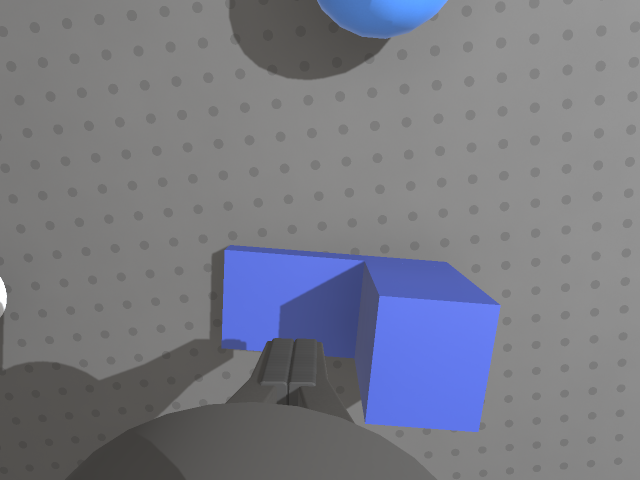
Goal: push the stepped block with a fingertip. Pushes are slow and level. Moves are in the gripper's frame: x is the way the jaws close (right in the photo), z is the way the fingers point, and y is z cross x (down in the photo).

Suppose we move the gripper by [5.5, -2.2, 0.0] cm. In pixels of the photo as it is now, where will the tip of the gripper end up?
[423, 306]

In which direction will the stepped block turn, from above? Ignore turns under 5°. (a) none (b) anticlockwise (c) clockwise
c

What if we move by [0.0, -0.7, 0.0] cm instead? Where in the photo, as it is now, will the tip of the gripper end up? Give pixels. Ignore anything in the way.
[294, 338]

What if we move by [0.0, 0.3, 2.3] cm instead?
[297, 334]
